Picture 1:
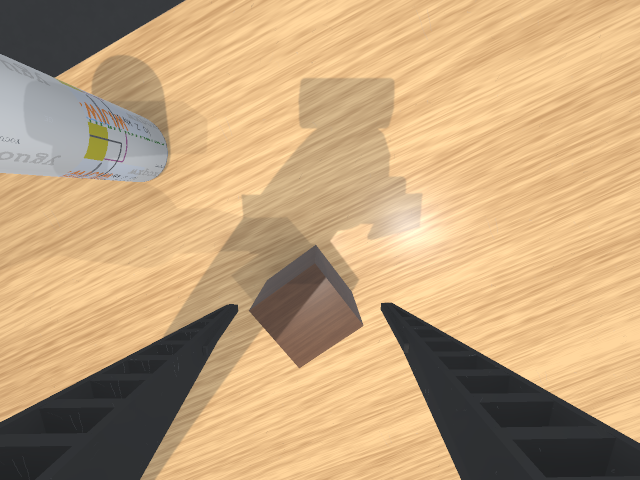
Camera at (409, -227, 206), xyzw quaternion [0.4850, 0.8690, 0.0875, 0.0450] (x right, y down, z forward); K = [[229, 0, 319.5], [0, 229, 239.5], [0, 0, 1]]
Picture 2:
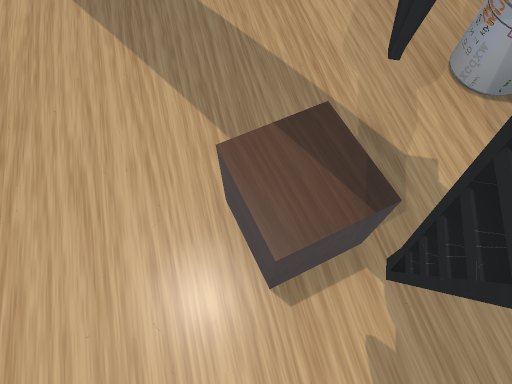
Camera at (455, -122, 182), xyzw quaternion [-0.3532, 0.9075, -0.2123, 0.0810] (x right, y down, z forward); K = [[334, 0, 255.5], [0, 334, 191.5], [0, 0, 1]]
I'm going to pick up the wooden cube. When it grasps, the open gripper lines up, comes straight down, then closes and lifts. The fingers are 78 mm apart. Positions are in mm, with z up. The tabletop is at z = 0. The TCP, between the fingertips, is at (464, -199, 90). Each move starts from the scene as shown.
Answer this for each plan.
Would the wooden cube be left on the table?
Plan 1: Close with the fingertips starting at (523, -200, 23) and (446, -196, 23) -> No.
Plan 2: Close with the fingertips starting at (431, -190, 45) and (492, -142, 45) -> Yes.
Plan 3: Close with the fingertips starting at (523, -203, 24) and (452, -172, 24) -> No.
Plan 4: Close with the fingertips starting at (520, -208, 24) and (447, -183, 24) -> No.
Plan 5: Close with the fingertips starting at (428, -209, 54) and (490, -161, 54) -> Yes.
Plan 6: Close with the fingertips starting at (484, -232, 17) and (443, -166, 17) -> Yes.
